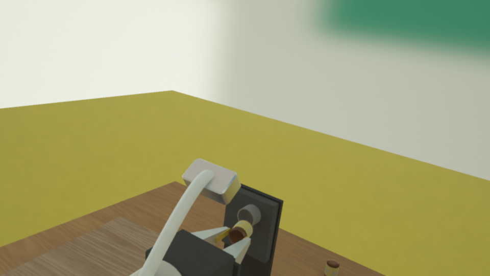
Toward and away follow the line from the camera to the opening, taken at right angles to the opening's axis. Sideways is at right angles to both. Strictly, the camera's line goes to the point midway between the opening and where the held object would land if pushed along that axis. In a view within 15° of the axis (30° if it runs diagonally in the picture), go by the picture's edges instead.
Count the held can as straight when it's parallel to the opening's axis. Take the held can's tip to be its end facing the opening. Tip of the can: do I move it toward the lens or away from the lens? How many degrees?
Toward the lens, 13.0°

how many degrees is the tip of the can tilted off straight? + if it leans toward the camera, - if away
-13.0°

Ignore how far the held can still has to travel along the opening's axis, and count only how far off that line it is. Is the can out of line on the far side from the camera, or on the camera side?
On the camera side, 8.3 mm.

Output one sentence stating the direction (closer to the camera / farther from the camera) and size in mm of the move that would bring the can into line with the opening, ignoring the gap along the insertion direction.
Move it 8.3 mm farther from the camera.

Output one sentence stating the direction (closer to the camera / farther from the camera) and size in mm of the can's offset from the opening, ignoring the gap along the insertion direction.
The can is 8.3 mm closer to the camera.

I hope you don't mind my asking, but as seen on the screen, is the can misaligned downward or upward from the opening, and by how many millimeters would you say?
Downward, 11.3 mm

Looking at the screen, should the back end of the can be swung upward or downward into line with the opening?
upward

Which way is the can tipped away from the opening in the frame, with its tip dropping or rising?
rising

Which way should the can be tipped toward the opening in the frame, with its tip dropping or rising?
dropping
